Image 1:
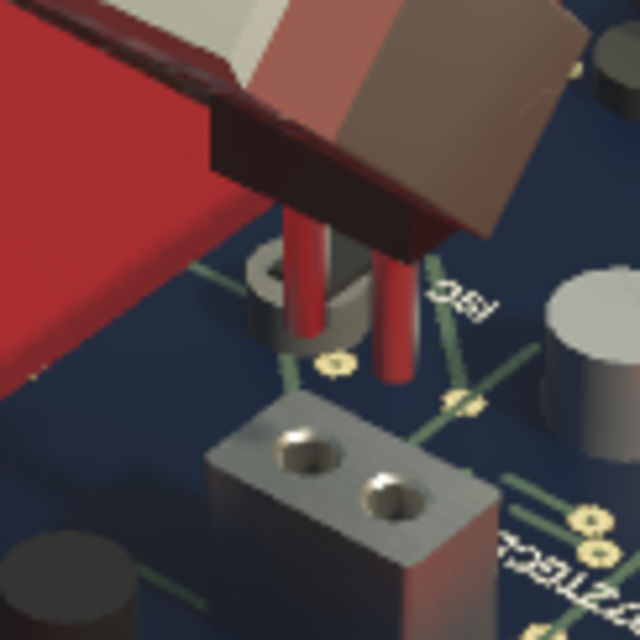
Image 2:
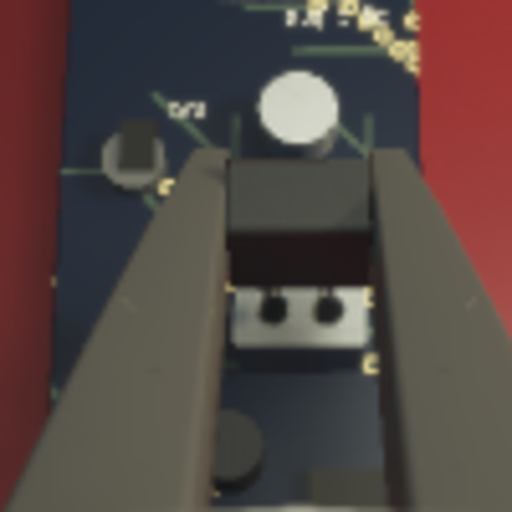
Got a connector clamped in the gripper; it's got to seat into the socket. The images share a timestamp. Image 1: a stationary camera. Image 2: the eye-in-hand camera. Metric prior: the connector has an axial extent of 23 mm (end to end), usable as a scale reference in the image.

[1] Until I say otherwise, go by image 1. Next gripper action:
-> It's lined up and straight, so guide it straight in.
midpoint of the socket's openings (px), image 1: (351, 475)
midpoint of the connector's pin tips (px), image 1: (348, 346)
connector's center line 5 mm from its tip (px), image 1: (350, 259)
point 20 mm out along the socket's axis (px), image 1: (358, 125)
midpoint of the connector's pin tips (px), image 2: (299, 287)
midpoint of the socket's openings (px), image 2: (299, 309)
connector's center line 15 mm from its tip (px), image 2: (299, 231)
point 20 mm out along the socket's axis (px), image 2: (299, 238)
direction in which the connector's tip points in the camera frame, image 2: [0.03, 0.38, 0.93]
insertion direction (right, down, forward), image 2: [0.02, 0.38, 0.93]
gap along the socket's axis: 8 mm
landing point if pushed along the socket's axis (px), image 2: (299, 312)
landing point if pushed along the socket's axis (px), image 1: (346, 478)
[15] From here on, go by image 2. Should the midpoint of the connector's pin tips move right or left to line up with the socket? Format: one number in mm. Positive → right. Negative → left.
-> 0
